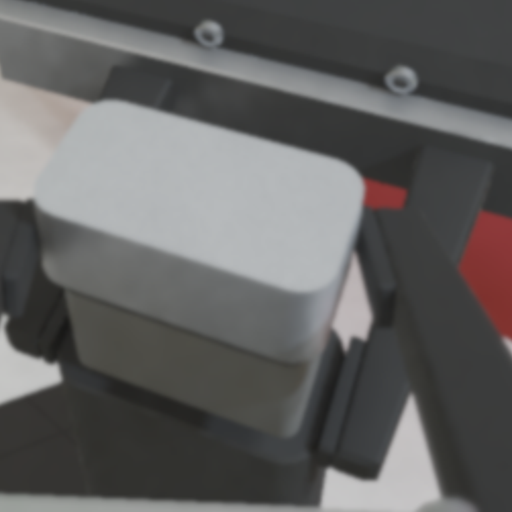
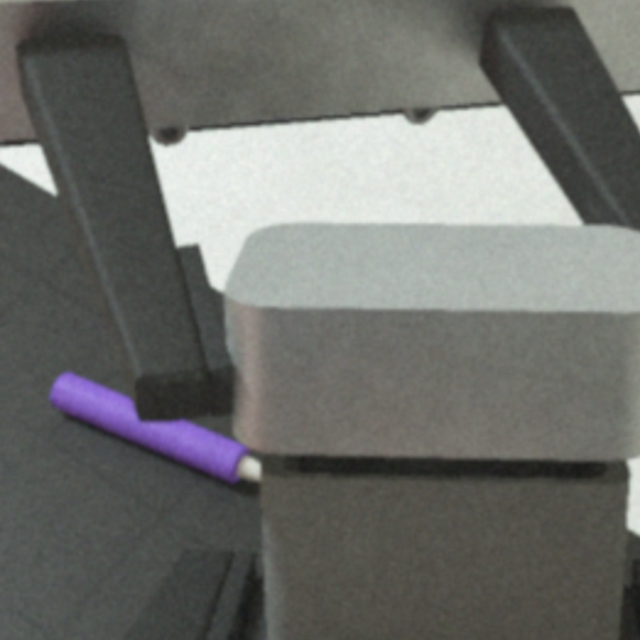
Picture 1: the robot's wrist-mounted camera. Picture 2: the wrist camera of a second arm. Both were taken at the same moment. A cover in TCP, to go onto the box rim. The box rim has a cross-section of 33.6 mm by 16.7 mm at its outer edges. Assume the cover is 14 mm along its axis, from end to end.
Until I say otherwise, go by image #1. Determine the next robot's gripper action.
Tilt the cover's back end 4° toward the camera, pivoting on its leading end. Then slide it straight on.
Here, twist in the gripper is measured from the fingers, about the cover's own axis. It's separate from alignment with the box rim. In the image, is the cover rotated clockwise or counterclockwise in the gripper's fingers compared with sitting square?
clockwise
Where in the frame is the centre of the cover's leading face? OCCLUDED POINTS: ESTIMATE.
[196, 259]
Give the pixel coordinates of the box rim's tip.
[196, 276]
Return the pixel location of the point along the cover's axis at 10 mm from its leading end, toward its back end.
[197, 208]
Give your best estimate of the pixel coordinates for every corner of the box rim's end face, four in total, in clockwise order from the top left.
[107, 194], [336, 264], [301, 373], [57, 288]
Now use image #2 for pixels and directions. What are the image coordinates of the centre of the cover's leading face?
[444, 402]
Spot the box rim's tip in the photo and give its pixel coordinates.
[444, 441]
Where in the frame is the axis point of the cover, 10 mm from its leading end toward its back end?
[446, 305]
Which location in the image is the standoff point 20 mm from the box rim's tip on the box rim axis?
[447, 238]
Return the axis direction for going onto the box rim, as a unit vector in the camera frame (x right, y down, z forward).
[0.00, 0.94, 0.35]
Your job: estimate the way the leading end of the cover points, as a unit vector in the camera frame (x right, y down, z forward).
[0.01, 0.90, 0.43]
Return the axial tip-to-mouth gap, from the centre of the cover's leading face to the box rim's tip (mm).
4
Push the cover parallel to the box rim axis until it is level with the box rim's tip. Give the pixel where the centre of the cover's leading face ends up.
[444, 441]
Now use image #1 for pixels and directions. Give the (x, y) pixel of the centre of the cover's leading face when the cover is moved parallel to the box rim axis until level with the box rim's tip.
[197, 276]
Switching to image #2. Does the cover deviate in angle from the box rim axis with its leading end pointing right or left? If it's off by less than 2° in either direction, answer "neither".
neither
